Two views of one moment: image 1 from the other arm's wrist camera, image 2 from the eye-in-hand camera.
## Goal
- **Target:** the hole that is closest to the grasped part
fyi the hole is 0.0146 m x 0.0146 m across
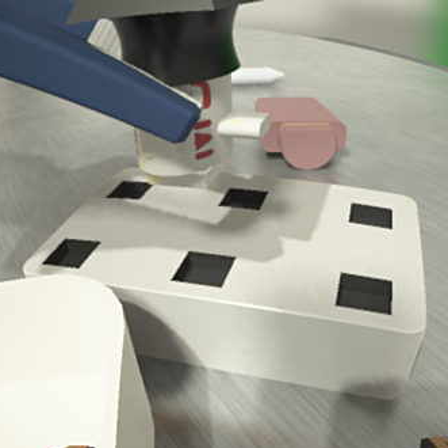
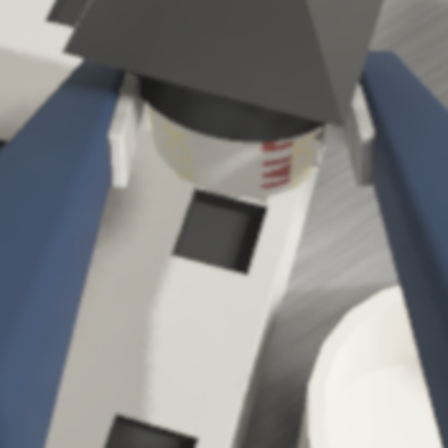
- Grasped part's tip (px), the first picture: (188, 174)
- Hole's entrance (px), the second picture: (220, 230)
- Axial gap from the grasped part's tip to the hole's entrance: 29.9 mm

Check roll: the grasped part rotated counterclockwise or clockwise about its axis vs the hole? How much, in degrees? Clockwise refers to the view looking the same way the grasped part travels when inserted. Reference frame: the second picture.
Clockwise, 1.8 degrees
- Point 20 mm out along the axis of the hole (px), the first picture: (198, 204)
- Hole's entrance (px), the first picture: (204, 268)
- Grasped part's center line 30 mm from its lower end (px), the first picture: (178, 48)

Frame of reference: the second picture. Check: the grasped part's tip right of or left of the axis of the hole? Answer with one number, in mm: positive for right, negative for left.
3.1

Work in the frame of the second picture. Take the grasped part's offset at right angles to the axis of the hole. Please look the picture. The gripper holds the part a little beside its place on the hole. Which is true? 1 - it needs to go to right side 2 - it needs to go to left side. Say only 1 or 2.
2
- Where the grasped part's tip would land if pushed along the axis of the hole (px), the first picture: (198, 275)
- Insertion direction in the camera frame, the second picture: [0.02, 0.55, 0.84]
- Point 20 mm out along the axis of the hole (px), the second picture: (218, 178)

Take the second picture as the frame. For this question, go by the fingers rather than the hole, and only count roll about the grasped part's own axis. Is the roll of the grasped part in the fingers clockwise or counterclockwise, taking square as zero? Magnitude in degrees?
Clockwise, 17.9 degrees

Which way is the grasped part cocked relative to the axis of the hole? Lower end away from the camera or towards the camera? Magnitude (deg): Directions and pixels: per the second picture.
0.0 degrees
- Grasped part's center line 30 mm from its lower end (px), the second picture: (236, 42)
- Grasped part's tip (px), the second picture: (236, 155)
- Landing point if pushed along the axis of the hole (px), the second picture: (237, 237)

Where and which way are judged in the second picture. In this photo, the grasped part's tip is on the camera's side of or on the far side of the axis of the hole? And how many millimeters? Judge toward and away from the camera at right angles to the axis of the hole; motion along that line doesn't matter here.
Camera's side, 1.5 mm

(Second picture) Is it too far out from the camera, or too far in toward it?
Too far in toward the camera, 1.5 mm.
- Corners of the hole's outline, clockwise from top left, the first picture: (188, 250), (236, 256), (221, 288), (170, 280)
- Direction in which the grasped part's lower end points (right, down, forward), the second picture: [0.02, 0.55, 0.84]

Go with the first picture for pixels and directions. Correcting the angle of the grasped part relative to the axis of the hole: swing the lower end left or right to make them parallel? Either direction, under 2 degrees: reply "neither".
neither

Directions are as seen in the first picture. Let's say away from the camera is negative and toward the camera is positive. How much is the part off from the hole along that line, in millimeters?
+3.0 mm

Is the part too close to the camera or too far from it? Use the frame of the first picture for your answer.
Too close
